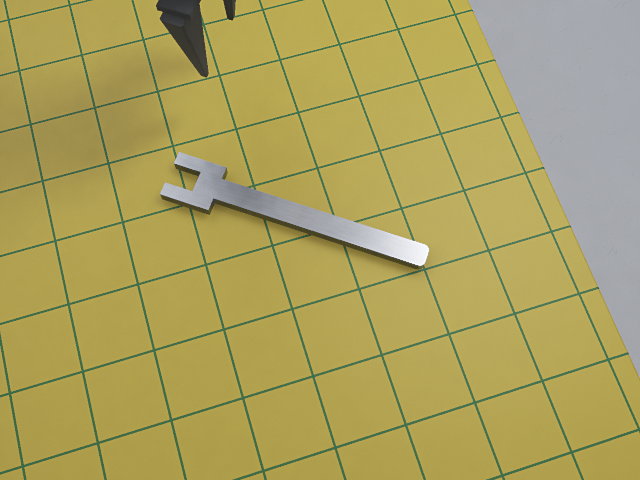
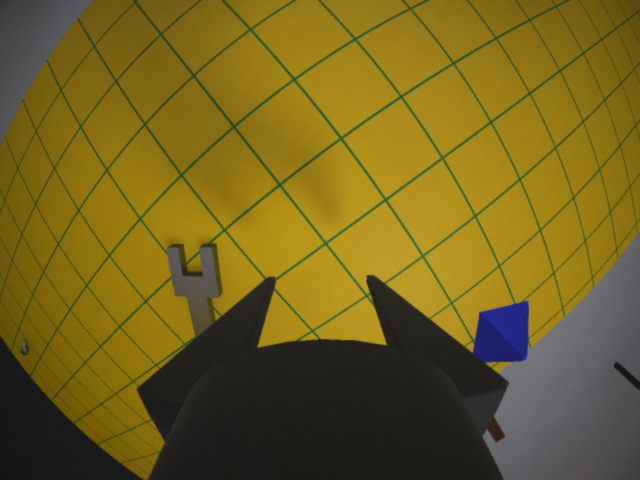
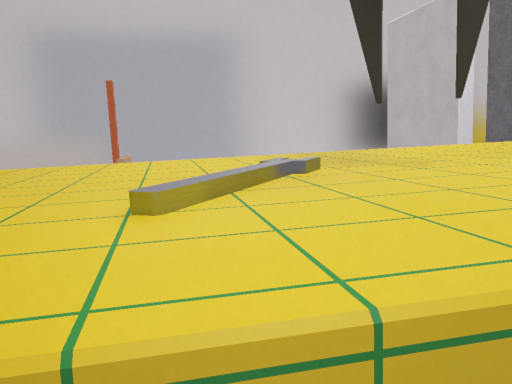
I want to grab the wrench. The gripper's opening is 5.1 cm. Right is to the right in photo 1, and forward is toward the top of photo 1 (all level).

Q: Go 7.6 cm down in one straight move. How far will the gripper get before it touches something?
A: About 5.1 cm
